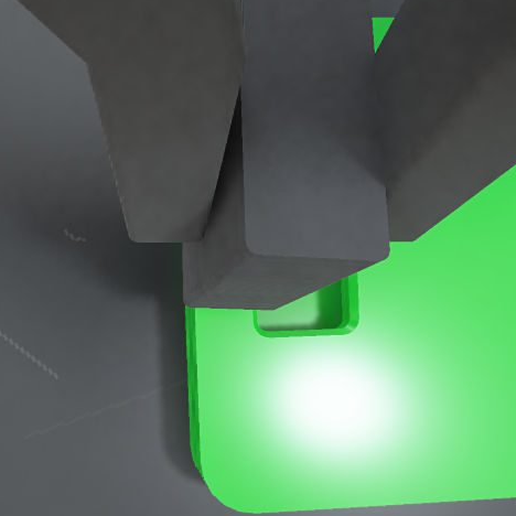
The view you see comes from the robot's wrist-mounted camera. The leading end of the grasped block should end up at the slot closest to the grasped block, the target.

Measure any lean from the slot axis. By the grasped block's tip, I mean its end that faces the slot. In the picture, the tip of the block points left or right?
left
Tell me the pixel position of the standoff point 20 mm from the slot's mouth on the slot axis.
[373, 198]
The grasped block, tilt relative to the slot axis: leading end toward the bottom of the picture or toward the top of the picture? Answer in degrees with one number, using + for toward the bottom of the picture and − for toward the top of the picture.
8
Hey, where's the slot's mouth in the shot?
[303, 236]
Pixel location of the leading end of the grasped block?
[229, 212]
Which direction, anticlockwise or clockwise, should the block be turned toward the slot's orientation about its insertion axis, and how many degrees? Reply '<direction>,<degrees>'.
anticlockwise,3
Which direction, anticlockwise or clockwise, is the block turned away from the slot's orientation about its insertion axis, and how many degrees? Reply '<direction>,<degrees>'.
clockwise,3
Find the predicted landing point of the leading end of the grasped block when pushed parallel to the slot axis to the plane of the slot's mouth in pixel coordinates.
[220, 221]
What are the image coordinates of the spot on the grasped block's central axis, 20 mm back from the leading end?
[295, 132]
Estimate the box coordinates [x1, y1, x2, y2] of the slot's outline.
[252, 141, 353, 331]
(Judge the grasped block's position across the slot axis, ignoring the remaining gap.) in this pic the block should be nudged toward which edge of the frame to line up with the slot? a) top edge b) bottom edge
b
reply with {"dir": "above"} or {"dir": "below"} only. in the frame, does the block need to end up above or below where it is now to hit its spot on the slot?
{"dir": "below"}
